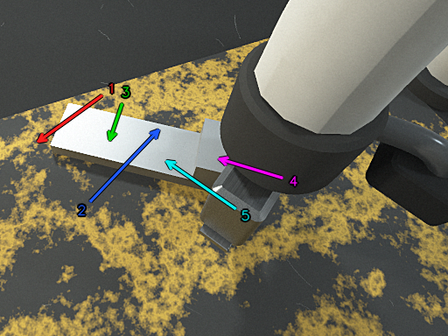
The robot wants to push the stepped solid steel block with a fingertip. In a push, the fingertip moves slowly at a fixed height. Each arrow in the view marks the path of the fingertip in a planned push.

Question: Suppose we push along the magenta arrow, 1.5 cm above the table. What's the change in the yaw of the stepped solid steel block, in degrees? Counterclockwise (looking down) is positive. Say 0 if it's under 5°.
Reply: 0
